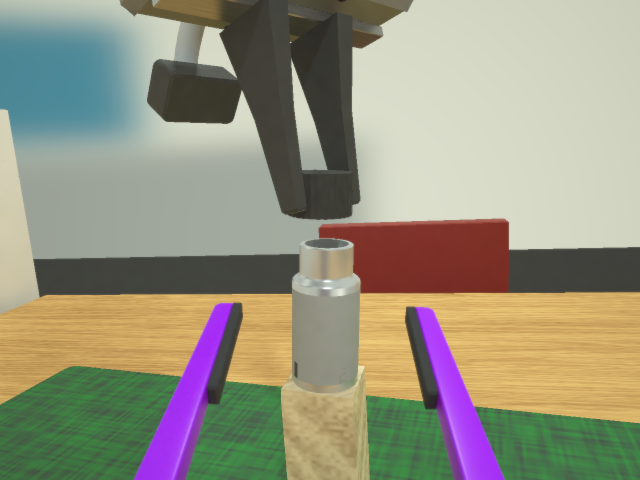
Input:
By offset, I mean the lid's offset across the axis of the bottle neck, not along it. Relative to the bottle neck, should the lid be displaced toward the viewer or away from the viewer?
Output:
Toward the viewer
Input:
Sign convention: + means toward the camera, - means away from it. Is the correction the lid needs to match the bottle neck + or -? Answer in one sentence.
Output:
The correction is +.
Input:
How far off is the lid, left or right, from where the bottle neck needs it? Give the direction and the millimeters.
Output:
3 mm left
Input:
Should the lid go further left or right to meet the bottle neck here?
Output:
right
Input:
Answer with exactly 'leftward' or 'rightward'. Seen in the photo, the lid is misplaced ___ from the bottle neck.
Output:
leftward
